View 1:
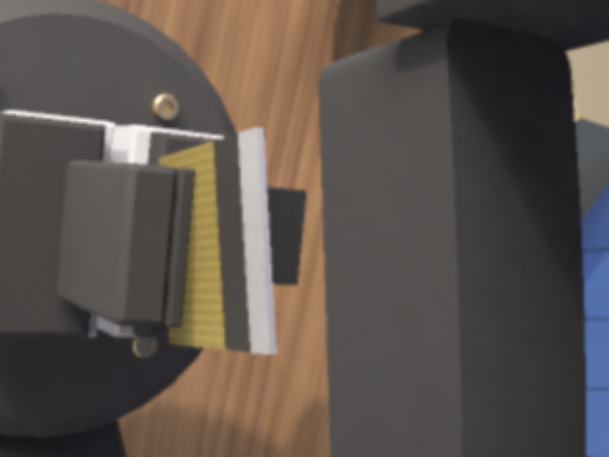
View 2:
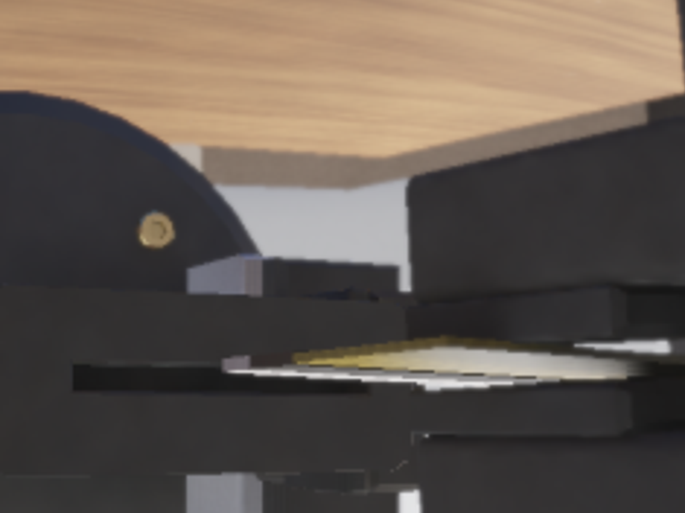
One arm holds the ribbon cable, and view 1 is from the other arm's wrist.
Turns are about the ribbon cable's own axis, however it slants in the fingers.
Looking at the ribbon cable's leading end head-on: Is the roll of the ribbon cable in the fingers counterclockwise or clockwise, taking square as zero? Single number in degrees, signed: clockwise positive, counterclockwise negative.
-5
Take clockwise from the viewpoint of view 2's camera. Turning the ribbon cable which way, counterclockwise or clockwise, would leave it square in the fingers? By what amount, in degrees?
counterclockwise, 5 deg
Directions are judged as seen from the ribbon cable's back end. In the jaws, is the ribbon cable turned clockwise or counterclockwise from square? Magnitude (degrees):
clockwise, 5 deg
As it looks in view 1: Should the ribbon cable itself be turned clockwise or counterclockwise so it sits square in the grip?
clockwise
